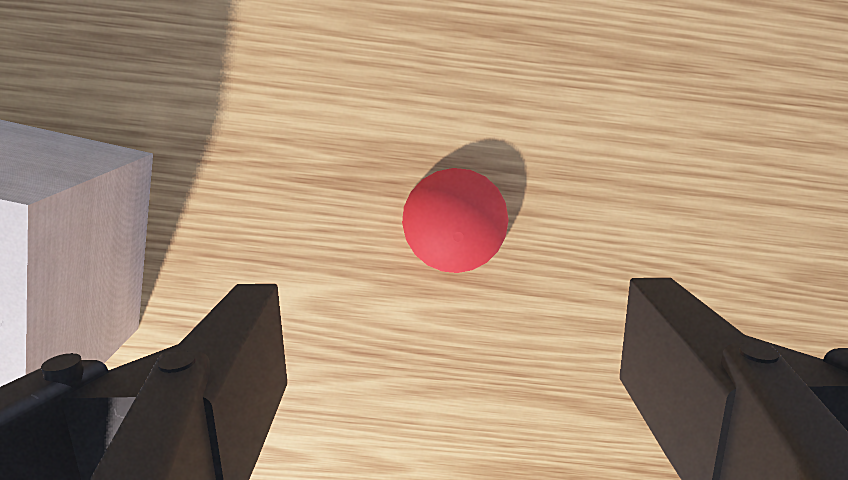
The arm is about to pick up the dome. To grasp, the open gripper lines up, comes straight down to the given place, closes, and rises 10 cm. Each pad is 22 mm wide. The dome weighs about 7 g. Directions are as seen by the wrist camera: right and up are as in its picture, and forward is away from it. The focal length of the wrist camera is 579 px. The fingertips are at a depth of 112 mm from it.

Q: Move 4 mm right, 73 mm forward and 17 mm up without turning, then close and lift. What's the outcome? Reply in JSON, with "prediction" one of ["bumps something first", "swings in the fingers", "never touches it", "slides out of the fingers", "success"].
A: {"prediction": "slides out of the fingers"}

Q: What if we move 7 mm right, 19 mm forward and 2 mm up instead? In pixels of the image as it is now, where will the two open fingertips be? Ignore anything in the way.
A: (334, 313) and (626, 309)

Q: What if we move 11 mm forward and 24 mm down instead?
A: (295, 441) and (606, 436)

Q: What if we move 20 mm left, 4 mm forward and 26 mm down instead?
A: (189, 463) and (520, 457)
